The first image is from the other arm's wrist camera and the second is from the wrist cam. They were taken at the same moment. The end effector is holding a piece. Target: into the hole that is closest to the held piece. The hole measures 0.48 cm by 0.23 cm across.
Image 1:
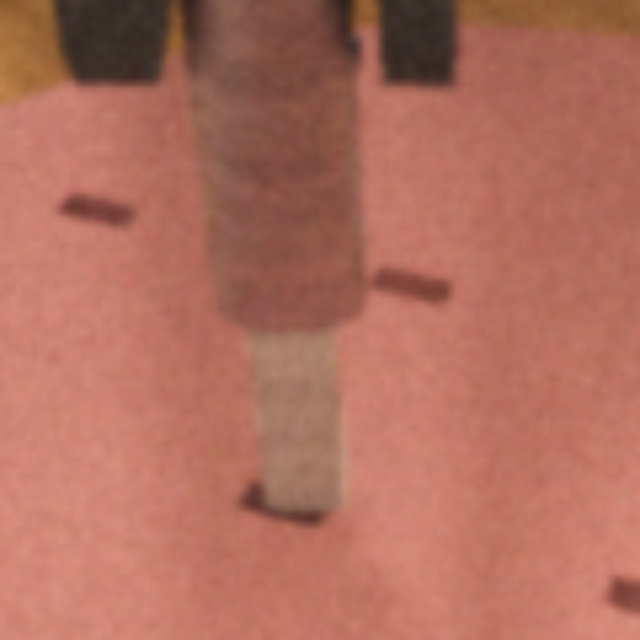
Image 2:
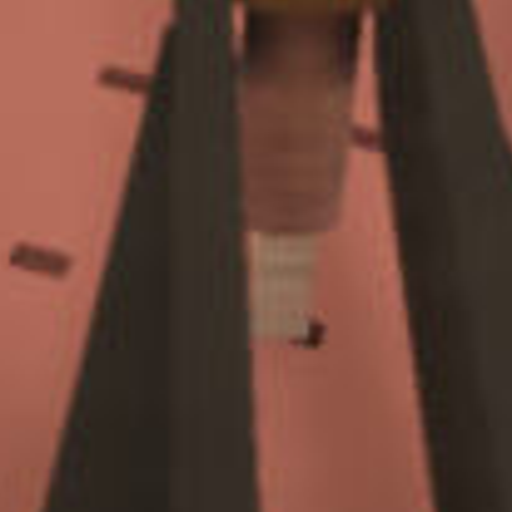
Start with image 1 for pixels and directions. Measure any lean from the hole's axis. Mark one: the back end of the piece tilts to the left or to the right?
left
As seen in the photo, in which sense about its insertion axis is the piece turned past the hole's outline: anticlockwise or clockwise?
anticlockwise
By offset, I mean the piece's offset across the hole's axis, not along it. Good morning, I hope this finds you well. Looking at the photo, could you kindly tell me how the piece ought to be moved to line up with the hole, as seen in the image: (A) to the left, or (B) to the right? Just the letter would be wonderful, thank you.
A
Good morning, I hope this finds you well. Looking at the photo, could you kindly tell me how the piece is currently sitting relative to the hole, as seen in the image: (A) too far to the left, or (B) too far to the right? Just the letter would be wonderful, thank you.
B
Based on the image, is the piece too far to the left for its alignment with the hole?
No
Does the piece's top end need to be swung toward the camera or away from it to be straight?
The top end needs to be swung away from the camera.
